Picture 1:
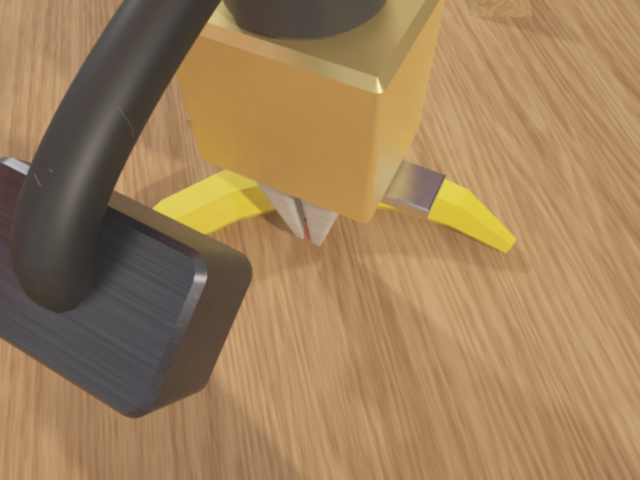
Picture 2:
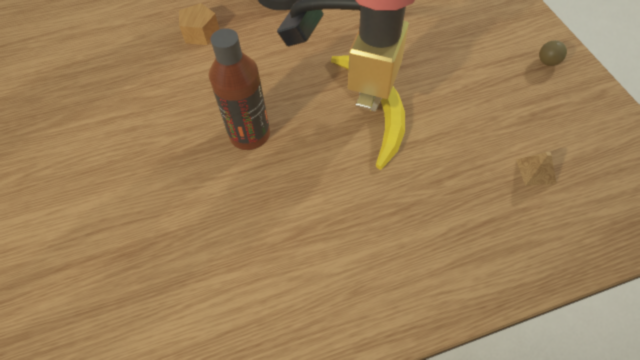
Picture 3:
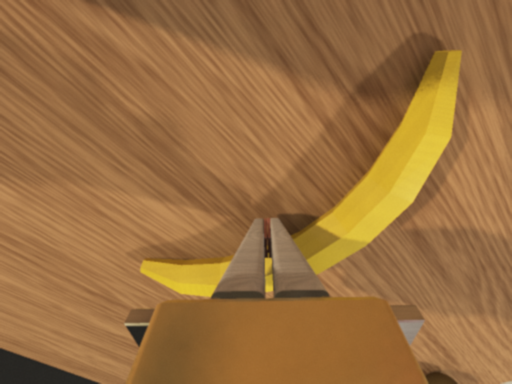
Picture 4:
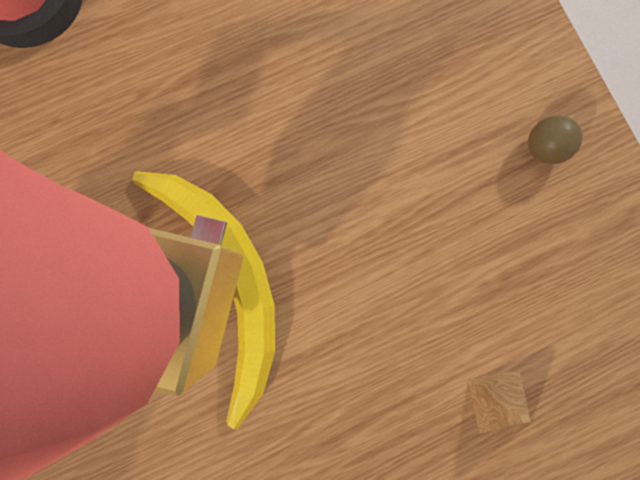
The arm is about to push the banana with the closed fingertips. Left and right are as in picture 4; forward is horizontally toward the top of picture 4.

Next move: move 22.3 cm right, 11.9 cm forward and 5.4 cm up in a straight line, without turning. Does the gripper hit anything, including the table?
Yes
